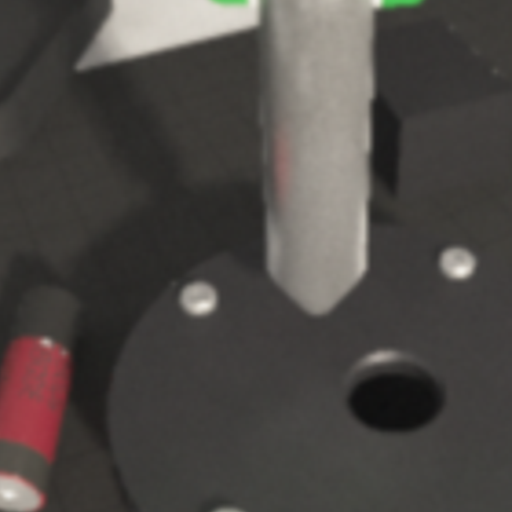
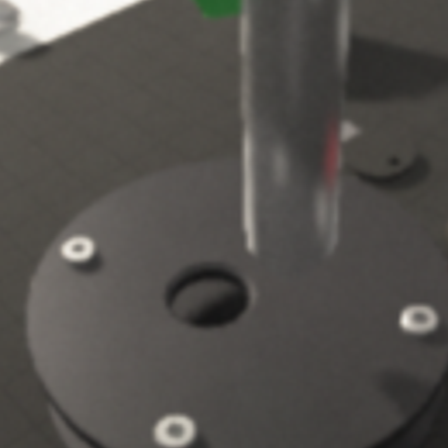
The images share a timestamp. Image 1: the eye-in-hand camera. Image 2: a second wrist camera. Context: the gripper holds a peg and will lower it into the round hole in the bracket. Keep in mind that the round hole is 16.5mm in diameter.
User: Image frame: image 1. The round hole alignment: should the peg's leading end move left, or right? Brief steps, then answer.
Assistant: Tip at [316, 302], round hole at [393, 391]
Gap along the axis ≈ 12.4 mm
Pushed straight in, it lands at [316, 347]
Its miss has a component of 79.9 px left
Scale that way ≈ 5.6 px/mm
Offset = 79.9 / 5.6 = 14.3 mm
So: right
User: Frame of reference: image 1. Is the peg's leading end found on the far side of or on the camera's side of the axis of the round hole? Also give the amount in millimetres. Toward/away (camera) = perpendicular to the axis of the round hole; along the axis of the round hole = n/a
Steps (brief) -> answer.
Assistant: Image 1: tip at [316, 302], round hole at [393, 391]
Image 2: tip at [290, 273], round hole at [210, 294]
Let g be the gap along the axis, d the offset away from image 1's camera, and s the offset to the right in image 1
s ≈ -14.3 mm
In image 1 it looks 14.2 mm out along the axis: 0.6 g + 0.79 d + 0.06 s = 14.2
In image 2 it looks 2.5 mm out along the axis: 0.66 g - 0.74 d - 0.1 s = 2.5
Solving: g = 12.4 mm, d = 9.6 mm
So: far side, 9.6 mm
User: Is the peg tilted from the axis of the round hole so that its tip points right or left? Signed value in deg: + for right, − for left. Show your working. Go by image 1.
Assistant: Tip at [316, 302]
50 mm back along its center line: [315, 54]
If it were straight, that would be at [316, 56]
The difference has a component of 1.5 px left
At about 7.11 px/mm, that's 1.5 / 7.11 = 0.2 mm
Its back end leans asin(0.2 / 50) = 0° that way
So: 0
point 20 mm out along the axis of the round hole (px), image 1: [401, 317]
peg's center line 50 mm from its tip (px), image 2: [294, 48]
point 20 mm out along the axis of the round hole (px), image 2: [203, 224]
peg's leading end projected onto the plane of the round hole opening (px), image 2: [290, 315]
